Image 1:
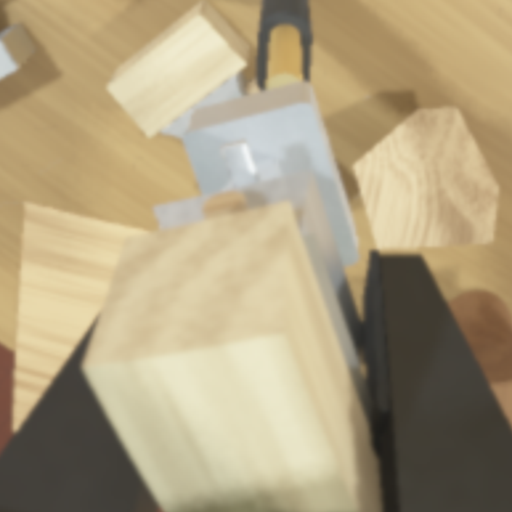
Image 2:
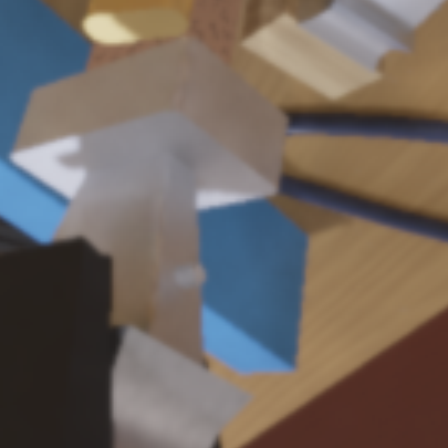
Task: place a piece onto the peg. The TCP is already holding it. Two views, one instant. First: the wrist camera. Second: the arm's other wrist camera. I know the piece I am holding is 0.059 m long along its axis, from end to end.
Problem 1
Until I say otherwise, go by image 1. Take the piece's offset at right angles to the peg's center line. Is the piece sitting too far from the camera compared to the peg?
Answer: Yes
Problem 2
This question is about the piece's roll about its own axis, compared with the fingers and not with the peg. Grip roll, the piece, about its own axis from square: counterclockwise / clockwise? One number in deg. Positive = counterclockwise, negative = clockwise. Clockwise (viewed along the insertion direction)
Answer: 19
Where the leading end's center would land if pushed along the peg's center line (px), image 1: (276, 140)
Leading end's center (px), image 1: (275, 173)
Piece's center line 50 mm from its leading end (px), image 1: (259, 425)
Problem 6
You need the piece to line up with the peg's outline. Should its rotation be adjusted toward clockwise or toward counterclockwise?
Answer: It should be adjusted toward clockwise.
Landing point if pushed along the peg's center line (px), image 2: (172, 26)
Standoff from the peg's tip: 10.8 mm
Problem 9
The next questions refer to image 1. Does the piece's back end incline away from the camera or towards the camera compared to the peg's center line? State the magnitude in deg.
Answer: Towards, 2 deg
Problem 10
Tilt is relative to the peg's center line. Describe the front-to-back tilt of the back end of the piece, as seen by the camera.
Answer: Leaning toward the camera
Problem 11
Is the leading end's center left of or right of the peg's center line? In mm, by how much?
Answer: Left, 1.0 mm
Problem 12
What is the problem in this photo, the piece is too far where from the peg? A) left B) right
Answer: A
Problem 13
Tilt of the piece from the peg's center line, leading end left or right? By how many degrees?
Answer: Right, 1 deg
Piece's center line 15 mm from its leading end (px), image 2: (125, 228)
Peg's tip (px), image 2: (135, 26)
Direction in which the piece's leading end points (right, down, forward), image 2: [0.23, -0.82, 0.53]
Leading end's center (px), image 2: (156, 103)
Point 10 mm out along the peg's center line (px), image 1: (282, 142)
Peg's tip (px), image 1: (283, 113)
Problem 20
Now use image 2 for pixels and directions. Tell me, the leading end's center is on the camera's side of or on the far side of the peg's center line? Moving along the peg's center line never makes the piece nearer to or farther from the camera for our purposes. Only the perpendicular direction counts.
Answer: Camera's side
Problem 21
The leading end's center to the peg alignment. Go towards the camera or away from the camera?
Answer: Away
